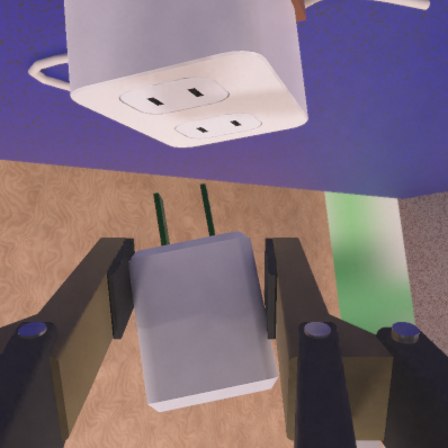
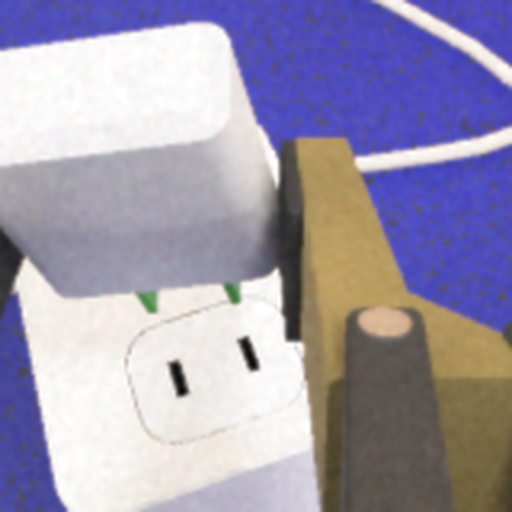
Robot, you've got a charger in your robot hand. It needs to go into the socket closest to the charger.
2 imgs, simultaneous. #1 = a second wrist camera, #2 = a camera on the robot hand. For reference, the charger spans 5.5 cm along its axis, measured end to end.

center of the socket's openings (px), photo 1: [175, 97]
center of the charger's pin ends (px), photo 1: [180, 191]
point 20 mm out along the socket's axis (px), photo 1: [181, 165]
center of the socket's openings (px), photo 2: [214, 366]
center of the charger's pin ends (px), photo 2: [195, 290]
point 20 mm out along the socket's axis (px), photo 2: [198, 302]
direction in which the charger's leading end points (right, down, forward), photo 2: [0.19, 0.57, 0.80]
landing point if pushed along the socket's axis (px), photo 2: [217, 381]
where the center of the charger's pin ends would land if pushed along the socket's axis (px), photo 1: [171, 93]

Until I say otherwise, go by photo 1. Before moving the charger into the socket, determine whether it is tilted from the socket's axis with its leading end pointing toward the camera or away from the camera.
away

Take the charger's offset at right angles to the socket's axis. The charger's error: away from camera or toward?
Toward the camera.

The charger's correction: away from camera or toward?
Away from the camera.

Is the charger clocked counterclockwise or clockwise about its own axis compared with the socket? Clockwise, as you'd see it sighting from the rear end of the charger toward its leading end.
clockwise

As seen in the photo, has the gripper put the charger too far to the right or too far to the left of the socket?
It has put it too far to the left.

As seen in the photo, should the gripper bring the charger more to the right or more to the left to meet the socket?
It should bring it more to the right.

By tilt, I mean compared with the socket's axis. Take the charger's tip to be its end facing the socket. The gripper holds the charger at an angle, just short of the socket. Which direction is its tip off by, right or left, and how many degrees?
Left, 4 degrees
